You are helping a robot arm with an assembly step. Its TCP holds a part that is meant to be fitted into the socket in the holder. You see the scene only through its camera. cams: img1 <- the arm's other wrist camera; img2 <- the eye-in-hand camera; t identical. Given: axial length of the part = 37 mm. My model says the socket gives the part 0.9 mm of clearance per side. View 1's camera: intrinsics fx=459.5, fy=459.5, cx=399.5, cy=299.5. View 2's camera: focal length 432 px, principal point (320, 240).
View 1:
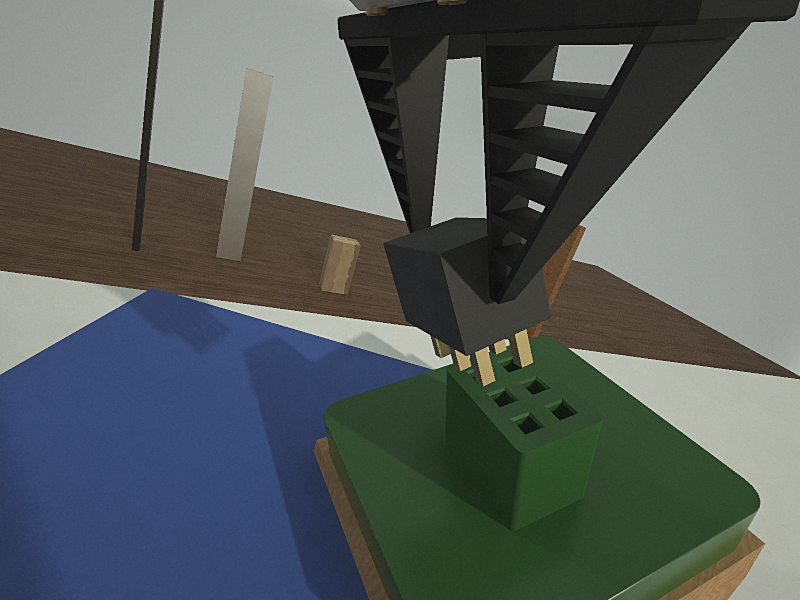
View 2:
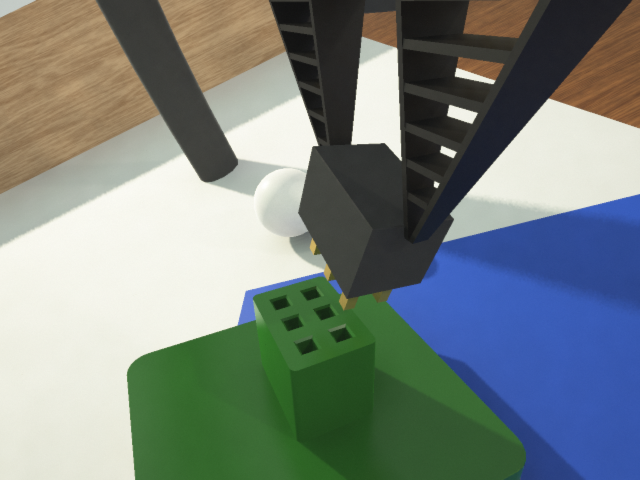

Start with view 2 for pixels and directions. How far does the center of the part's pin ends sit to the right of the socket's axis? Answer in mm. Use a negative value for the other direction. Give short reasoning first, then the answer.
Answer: Leading end at (346, 273), socket at (309, 316)
Gap along the axis ≈ 15.3 mm
Pushed straight in, it lands at (347, 309)
Its miss has a component of 37.5 px to the right
Scale that way ≈ 2.91 px/mm
Offset = 37.5 / 2.91 = 12.9 mm
Final answer: 12.9
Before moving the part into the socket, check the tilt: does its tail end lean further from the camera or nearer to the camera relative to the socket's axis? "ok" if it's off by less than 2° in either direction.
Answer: nearer
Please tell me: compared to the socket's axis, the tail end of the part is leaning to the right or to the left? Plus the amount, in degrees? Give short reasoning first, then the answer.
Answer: Leading end at (346, 273)
30 mm back along its center line: (372, 201)
If it were straight, that would be at (346, 188)
The difference has a component of 24.2 px to the right
At about 3.46 px/mm, that's 24.2 / 3.46 = 7.0 mm
Its tail end leans asin(7.0 / 30) = 13° that way, so its leading end points to the left
Final answer: right, 13°
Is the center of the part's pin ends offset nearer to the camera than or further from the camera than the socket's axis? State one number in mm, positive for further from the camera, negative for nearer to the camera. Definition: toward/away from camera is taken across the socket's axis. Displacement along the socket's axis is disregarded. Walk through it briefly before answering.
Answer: View 2: leading end at (346, 273), socket at (309, 316)
View 1: leading end at (480, 358), socket at (518, 390)
Let g be the gap along the axis, d the offset away from view 2's camera, and s the offset to the right in view 2
s ≈ 12.9 mm
In view 2 it looks 13.3 mm out along the axis: 0.77 g + 0.64 d - 0.04 s = 13.3
In view 1 it looks 7.3 mm out along the axis: 0.76 g - 0.62 d - 0.19 s = 7.3
Solving: g = 15.4 mm, d = 3.1 mm
Final answer: 3.1
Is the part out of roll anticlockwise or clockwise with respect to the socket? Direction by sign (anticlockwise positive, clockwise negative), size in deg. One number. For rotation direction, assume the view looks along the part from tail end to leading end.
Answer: 0
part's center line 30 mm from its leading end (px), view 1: (456, 259)
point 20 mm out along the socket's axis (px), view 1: (525, 337)
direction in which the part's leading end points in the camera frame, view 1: [0.27, 0.92, 0.29]
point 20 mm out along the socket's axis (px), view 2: (306, 267)
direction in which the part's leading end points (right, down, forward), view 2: [-0.20, 0.73, 0.65]
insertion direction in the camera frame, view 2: [0.04, 0.87, 0.50]
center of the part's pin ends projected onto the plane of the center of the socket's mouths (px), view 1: (478, 399)
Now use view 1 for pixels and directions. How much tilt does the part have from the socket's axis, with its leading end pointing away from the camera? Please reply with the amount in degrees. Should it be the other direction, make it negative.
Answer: -9
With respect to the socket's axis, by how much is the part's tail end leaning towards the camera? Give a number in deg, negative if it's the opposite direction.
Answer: -9
